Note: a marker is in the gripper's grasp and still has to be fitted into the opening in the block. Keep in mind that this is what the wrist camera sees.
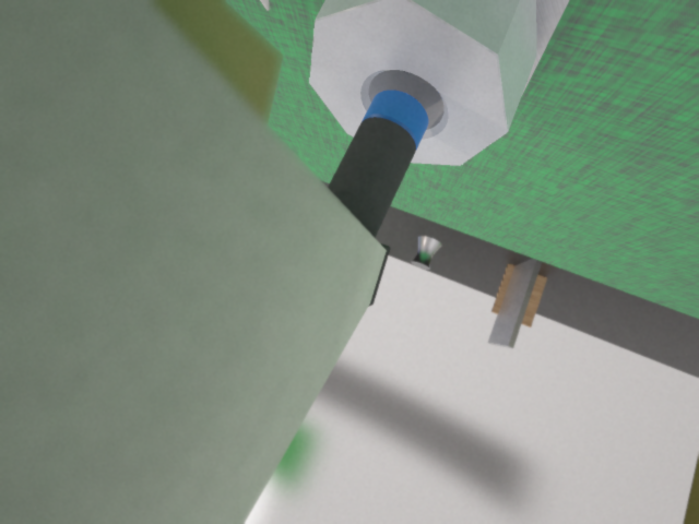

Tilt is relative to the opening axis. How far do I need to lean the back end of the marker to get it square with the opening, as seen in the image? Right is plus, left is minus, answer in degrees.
2.0°
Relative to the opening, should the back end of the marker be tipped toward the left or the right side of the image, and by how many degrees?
Toward the right side, 2.0 degrees
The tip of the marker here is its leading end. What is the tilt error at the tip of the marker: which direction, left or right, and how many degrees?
Right, 2.0°
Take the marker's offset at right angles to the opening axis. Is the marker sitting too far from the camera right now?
No
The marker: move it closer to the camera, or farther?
Farther
